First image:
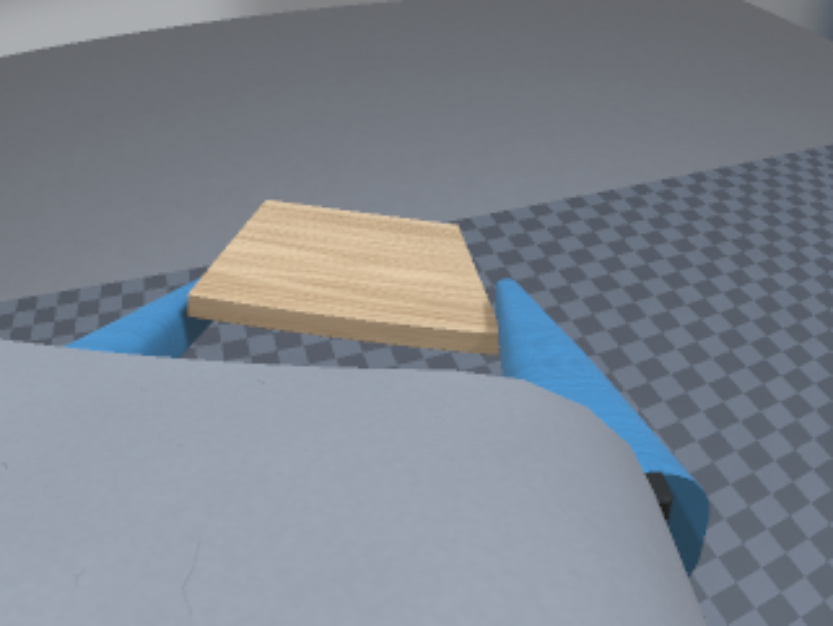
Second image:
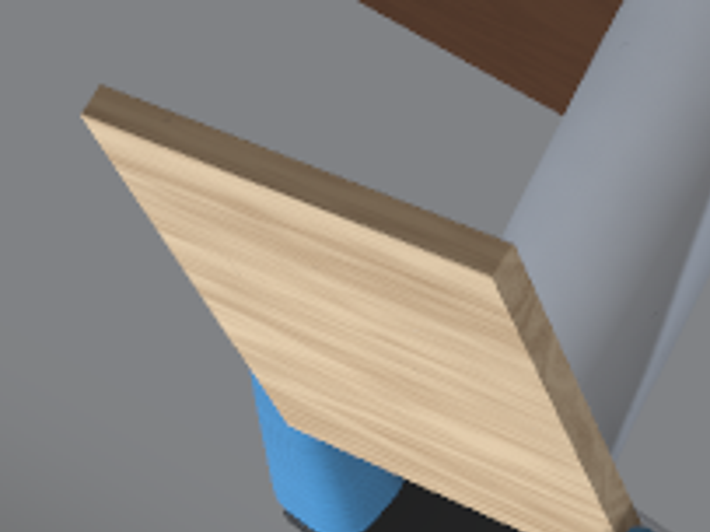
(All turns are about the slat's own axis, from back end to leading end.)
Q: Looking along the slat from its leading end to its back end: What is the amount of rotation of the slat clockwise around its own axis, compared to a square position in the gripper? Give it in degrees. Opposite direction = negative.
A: -9
